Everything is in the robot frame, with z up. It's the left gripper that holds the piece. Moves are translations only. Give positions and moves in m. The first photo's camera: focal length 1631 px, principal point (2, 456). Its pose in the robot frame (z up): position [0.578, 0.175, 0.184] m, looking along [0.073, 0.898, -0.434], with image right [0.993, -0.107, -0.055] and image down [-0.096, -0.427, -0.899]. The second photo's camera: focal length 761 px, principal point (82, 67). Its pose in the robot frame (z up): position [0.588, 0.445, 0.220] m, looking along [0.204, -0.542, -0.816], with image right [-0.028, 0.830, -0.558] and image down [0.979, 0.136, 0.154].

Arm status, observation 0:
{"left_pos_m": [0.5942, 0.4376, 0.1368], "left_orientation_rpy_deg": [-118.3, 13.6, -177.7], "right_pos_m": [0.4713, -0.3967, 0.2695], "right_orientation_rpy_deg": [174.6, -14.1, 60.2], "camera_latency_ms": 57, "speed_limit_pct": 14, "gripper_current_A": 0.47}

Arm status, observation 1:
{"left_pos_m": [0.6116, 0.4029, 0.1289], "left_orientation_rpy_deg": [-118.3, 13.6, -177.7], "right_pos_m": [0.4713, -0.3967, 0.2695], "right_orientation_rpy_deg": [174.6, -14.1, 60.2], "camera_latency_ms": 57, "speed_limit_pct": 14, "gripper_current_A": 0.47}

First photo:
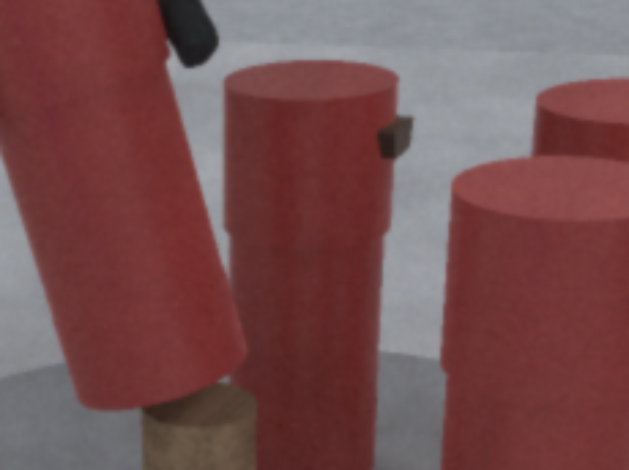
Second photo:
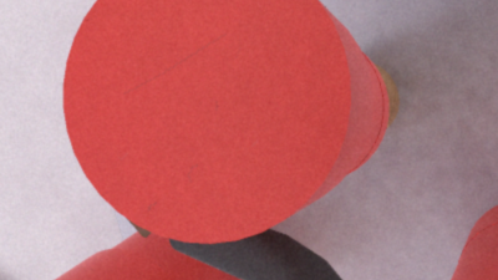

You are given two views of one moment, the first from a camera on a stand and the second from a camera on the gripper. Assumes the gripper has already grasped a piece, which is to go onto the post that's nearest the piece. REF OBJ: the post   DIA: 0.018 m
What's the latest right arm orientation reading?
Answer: [174.6, -14.1, 60.2]
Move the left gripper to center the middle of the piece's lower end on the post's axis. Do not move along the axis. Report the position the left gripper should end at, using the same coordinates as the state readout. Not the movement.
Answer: [0.6173, 0.4025, 0.1289]
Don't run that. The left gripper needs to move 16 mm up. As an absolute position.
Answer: [0.6116, 0.4029, 0.1449]
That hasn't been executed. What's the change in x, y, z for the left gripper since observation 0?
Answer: [0.0174, -0.0347, -0.0079]
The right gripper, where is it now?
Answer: [0.4713, -0.3967, 0.2695]
